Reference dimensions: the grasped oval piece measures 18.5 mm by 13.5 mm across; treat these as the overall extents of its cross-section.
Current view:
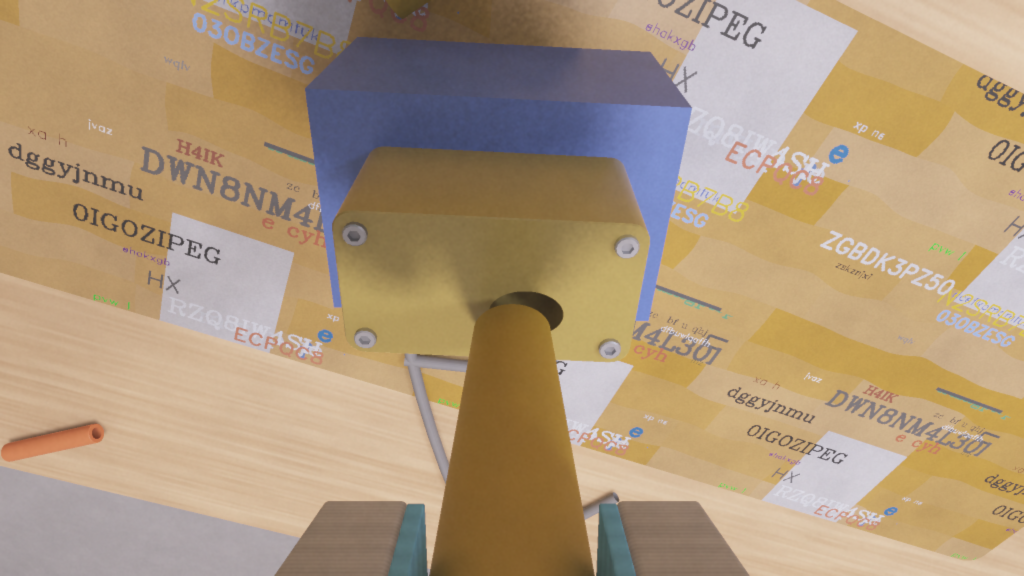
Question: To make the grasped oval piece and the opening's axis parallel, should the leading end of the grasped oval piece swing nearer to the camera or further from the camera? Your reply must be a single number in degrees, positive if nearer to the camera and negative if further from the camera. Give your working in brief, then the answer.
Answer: Leading end at (512, 330)
50 mm back along its center line: (511, 430)
If it were straight, that would be at (508, 503)
The difference has a component of 61.9 px nearer to the camera
At about 4.0 px/mm, that's 61.9 / 4.0 = 15.5 mm
Its back end leans asin(15.5 / 50) = 18° that way, so its leading end points further from the camera
Final answer: 18
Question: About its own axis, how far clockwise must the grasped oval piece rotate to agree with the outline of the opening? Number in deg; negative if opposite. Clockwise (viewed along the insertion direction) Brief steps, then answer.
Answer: Across its leading end, its midline runs from (474, 330) to (549, 330)
Matched to the opening, that would run from (474, 329) to (549, 332)
So it's rolled about 3° anticlockwise
Final answer: 3
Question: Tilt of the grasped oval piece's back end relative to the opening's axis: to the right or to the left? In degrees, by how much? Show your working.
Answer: Leading end at (512, 330)
50 mm back along its center line: (511, 430)
If it were straight, that would be at (508, 503)
The difference has a component of 3.5 px to the right
At about 5.89 px/mm, that's 3.5 / 5.89 = 0.6 mm
Its back end leans asin(0.6 / 50) = 1° that way, so its leading end points to the left
Final answer: 1° right
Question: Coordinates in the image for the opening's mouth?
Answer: (525, 314)
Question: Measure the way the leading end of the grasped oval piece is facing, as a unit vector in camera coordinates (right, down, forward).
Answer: [0.00, -0.26, 0.97]
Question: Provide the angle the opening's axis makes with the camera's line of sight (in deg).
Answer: 36
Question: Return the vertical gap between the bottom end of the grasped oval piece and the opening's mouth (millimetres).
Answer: 7.2
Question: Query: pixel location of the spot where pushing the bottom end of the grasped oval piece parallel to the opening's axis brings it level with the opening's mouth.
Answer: (512, 313)
